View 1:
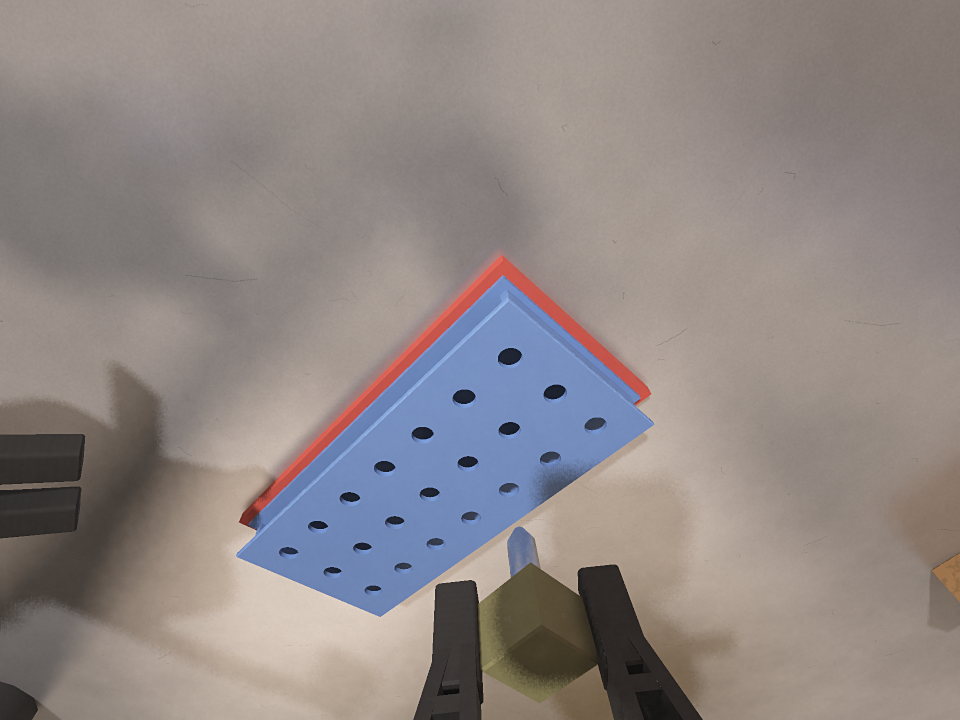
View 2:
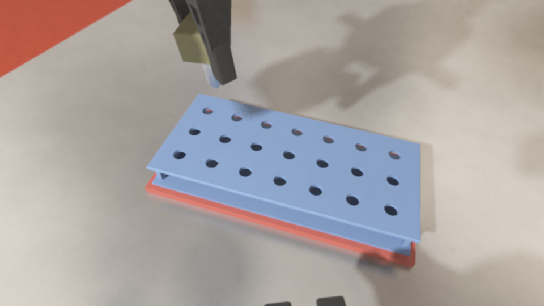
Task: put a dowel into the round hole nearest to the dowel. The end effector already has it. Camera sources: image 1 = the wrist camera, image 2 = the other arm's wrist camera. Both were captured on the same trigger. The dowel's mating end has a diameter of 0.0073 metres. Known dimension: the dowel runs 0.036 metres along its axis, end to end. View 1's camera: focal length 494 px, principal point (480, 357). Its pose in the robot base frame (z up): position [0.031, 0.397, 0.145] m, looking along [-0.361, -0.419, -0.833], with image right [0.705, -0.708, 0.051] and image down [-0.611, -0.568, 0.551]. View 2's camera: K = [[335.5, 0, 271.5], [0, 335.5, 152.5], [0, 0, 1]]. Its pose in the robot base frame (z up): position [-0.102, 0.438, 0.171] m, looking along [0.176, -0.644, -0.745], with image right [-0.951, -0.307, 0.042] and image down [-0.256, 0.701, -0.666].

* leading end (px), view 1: (519, 530)
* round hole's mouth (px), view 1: (509, 430)
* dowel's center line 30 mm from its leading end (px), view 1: (535, 638)
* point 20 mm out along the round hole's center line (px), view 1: (516, 475)
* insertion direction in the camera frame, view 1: [-0.05, -0.55, 0.83]
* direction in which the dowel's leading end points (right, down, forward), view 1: [-0.04, -0.42, 0.91]
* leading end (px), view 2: (216, 86)
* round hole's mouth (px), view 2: (225, 138)
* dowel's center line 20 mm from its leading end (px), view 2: (207, 54)
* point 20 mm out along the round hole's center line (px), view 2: (223, 114)
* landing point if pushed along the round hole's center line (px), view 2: (222, 142)
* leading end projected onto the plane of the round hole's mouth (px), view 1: (504, 424)
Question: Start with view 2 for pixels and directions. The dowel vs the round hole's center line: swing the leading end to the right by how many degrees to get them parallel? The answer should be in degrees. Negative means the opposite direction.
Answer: -8.2
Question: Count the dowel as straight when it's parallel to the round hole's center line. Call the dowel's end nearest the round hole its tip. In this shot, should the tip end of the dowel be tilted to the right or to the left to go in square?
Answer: It should be tilted to the left.
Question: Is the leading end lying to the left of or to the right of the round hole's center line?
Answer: left
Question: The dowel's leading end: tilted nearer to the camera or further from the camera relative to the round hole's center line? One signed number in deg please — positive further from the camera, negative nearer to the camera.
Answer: 3.1
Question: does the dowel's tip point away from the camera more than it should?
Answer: yes
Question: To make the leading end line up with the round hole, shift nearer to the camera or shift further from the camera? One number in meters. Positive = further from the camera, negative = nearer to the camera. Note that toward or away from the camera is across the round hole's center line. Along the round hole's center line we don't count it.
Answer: 0.003
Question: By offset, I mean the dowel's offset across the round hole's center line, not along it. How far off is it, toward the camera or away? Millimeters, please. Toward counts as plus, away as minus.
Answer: +3 mm
